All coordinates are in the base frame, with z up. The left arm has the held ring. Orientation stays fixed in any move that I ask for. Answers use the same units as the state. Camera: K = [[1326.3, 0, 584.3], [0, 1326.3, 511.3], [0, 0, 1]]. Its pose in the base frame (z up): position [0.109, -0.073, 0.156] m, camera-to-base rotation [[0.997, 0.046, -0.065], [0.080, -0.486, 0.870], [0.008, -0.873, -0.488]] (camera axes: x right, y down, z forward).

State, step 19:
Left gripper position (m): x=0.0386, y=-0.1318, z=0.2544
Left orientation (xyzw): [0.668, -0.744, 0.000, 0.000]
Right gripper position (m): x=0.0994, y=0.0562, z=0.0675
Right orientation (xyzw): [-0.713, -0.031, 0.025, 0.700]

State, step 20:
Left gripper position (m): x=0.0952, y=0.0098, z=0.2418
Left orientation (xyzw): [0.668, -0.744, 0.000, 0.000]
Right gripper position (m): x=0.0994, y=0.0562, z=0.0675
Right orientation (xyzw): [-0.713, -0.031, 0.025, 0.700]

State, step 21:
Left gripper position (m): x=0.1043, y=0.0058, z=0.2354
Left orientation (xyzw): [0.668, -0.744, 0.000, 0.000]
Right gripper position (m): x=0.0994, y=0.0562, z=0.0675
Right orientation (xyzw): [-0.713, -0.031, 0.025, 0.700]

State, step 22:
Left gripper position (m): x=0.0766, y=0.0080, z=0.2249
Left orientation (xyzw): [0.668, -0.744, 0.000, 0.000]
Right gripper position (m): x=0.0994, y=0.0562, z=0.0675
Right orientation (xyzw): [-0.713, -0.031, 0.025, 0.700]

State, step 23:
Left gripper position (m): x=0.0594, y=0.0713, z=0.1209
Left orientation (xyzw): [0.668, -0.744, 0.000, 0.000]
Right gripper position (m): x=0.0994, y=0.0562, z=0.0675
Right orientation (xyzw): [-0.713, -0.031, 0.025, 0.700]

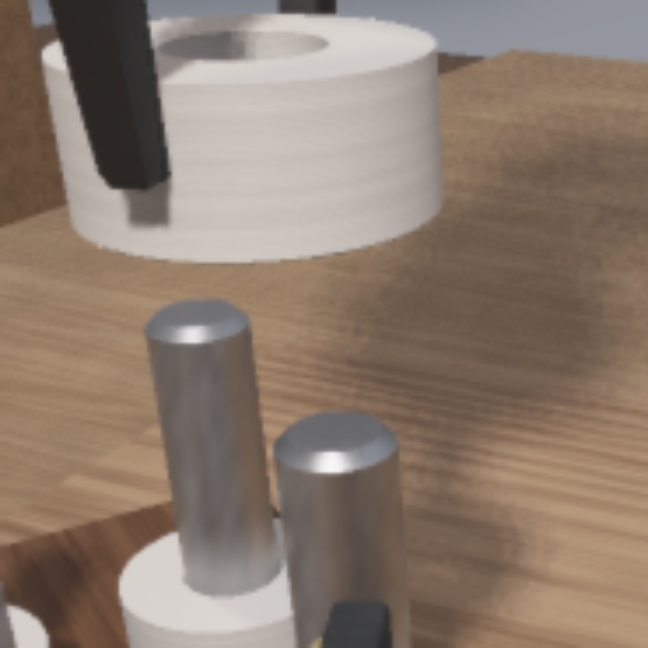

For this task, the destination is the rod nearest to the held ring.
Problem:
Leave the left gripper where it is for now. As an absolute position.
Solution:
x=0.0594, y=0.0713, z=0.1209
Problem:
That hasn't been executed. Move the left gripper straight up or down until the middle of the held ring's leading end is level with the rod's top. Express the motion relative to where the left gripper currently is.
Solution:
x=0.0000, y=0.0000, z=-0.0367
